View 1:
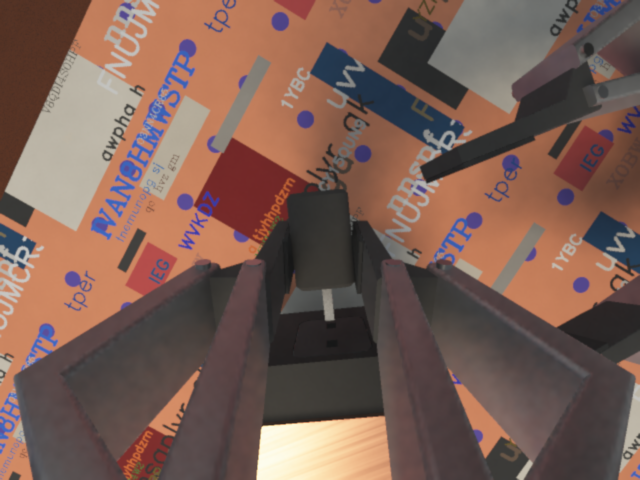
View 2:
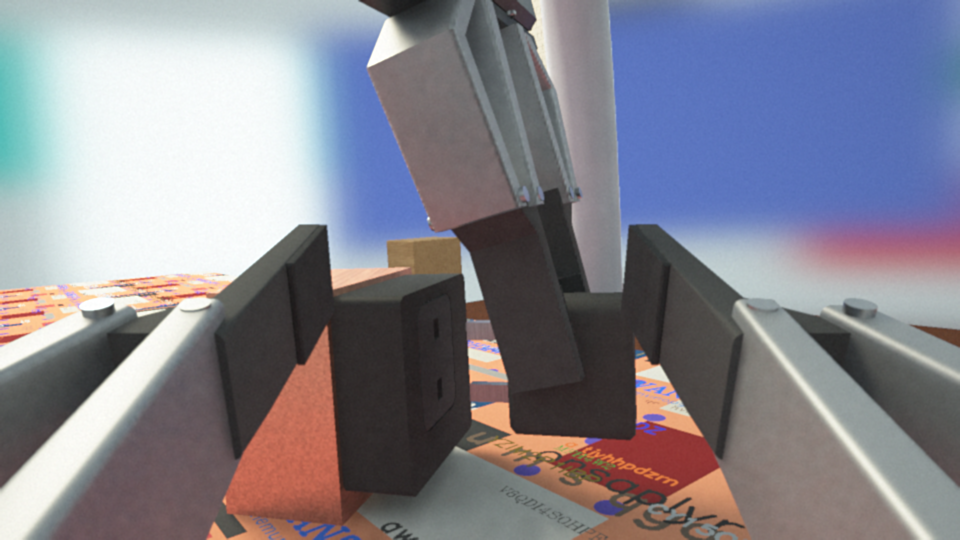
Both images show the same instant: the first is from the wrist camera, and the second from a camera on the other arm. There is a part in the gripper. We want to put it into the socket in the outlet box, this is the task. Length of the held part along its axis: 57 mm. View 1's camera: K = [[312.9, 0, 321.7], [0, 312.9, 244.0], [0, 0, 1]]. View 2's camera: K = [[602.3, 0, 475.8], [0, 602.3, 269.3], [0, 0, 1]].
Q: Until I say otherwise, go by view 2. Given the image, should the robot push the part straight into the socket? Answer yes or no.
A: Yes. It's lined up and straight, so push it straight in.
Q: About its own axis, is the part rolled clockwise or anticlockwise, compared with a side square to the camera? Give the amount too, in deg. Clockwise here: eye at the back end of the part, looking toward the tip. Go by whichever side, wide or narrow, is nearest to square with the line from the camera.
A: anticlockwise, 14.9°
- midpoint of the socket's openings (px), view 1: (331, 334)
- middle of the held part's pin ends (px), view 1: (329, 311)
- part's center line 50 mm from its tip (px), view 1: (319, 208)
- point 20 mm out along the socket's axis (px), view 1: (327, 294)
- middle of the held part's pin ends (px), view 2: (468, 360)
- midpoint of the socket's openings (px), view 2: (438, 359)
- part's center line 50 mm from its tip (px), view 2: (613, 363)
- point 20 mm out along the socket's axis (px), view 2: (491, 360)
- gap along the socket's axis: 11.6 mm
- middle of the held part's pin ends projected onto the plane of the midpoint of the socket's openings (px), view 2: (437, 360)
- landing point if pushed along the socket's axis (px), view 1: (331, 333)
